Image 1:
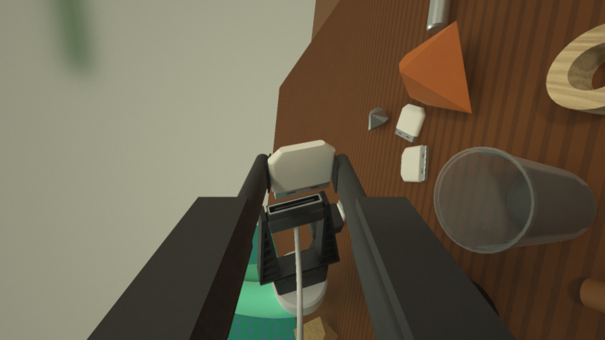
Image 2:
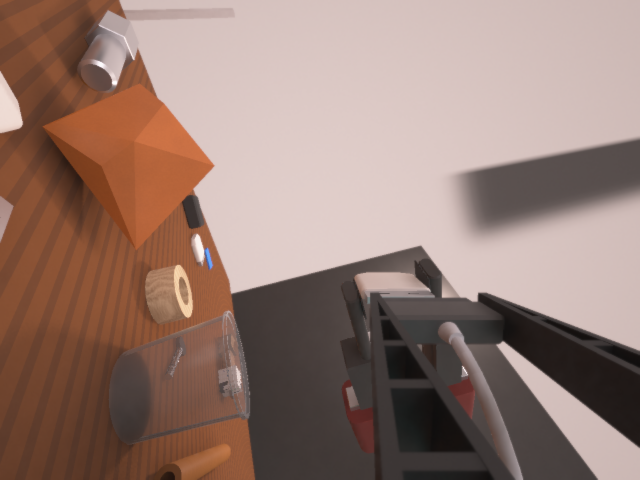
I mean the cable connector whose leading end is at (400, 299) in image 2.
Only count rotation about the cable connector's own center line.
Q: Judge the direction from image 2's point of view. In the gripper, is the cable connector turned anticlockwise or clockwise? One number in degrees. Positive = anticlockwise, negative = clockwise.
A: -16.7

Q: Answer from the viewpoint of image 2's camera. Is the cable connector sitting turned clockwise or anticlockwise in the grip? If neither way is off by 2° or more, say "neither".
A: clockwise

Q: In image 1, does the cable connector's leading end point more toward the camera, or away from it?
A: away
